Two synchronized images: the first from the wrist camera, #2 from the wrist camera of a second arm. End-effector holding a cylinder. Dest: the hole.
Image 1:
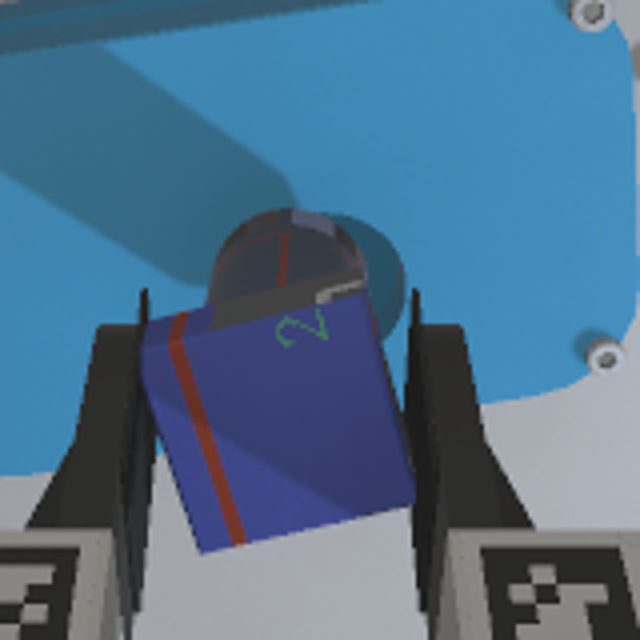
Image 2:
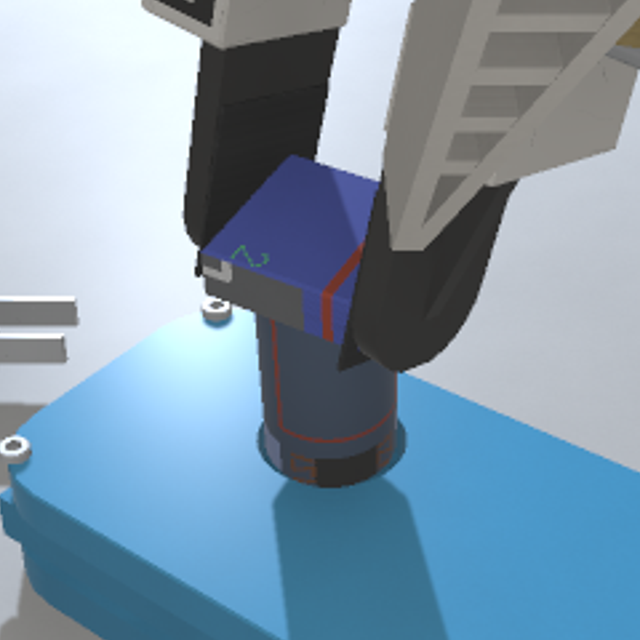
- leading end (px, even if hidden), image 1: (290, 278)
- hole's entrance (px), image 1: (318, 293)
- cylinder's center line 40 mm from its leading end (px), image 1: (279, 406)
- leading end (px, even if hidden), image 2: (330, 445)
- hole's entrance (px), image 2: (331, 438)
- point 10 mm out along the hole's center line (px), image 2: (330, 389)
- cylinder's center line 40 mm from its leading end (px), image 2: (323, 256)
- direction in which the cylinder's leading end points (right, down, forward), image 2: [0.11, 0.72, 0.68]
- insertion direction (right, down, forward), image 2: [0.08, 0.83, 0.55]
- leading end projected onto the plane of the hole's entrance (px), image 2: (331, 462)
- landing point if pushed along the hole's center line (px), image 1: (287, 266)
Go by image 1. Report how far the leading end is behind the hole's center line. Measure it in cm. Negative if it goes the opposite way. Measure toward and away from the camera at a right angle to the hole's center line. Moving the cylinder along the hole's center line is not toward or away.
-0.51
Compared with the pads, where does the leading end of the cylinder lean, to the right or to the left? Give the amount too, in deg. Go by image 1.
right, 2°
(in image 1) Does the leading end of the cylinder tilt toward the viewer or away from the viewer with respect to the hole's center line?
away
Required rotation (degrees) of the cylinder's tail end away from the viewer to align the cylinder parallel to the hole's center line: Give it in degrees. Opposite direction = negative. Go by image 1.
8
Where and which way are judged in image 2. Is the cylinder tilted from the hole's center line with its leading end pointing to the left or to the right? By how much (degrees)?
right, 1°
